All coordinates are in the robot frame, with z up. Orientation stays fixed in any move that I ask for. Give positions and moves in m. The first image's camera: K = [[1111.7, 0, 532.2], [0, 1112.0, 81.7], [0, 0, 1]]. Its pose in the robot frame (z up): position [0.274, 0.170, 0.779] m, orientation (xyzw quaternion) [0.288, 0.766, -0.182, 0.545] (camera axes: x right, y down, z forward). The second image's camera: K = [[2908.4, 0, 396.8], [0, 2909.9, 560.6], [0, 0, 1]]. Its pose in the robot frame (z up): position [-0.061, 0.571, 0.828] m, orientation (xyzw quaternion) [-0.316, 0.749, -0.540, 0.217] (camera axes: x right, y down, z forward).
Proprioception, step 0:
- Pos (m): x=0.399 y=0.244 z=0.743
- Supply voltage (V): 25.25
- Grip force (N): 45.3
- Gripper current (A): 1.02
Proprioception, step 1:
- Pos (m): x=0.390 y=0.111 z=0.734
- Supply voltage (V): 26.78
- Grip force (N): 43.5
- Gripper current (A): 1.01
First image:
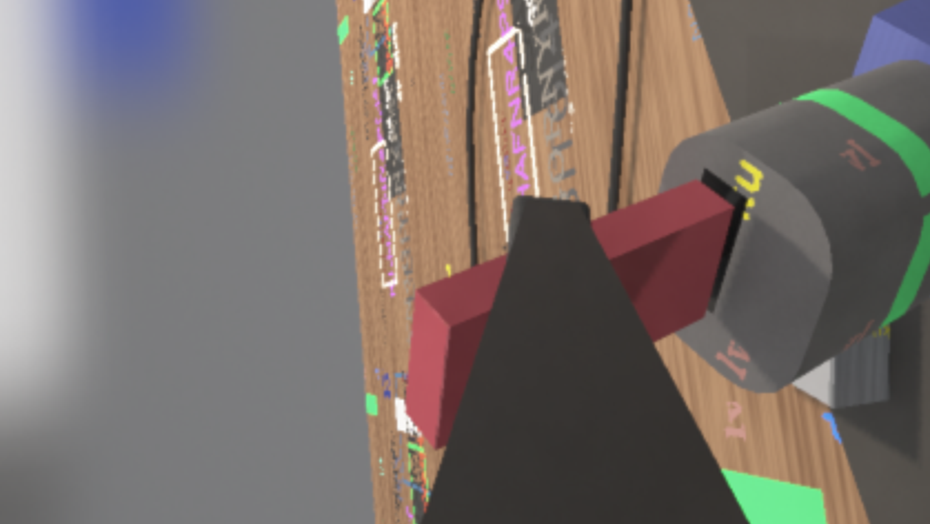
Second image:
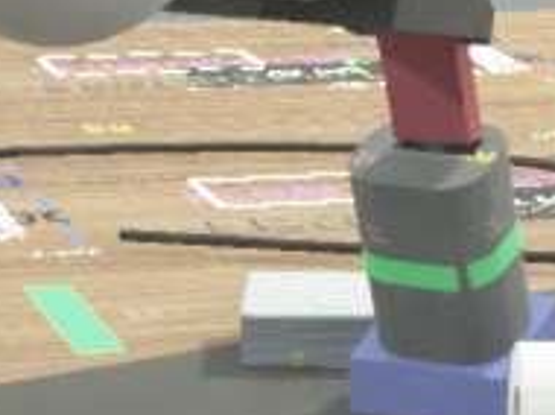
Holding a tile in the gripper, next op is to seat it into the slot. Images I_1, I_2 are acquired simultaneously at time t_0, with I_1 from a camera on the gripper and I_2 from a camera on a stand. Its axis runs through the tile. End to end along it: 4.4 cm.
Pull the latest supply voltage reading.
26.78 V

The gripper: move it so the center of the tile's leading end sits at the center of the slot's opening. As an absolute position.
x=0.392 y=0.109 z=0.731
